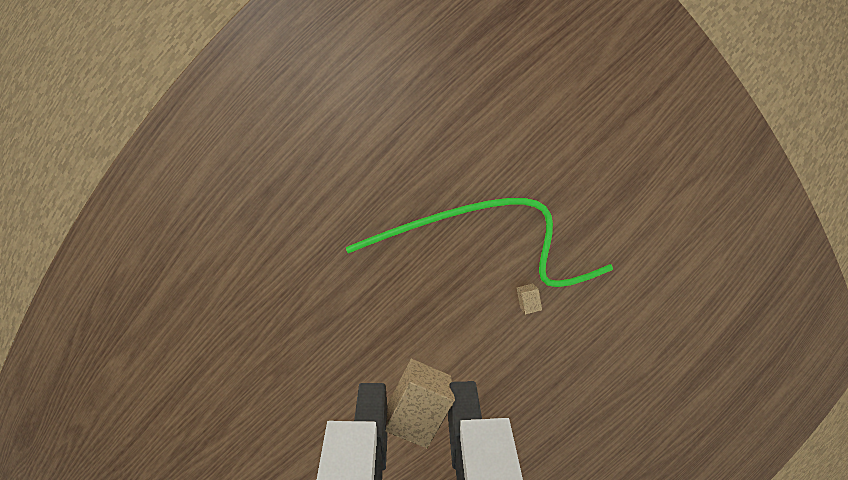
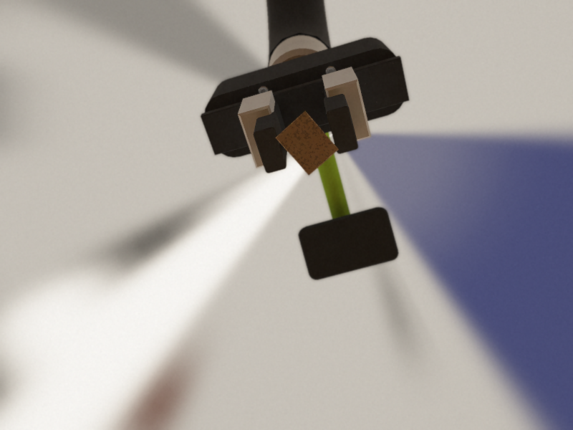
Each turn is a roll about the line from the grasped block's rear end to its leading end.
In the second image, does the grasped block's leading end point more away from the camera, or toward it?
Toward
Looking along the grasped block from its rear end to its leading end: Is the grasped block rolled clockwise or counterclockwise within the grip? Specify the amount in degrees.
Clockwise, 26°
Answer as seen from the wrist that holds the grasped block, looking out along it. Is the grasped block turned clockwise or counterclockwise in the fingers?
Clockwise
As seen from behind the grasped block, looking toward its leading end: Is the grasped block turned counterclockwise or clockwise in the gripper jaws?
Clockwise
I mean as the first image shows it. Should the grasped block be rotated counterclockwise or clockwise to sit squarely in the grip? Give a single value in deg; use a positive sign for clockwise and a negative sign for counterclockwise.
-26
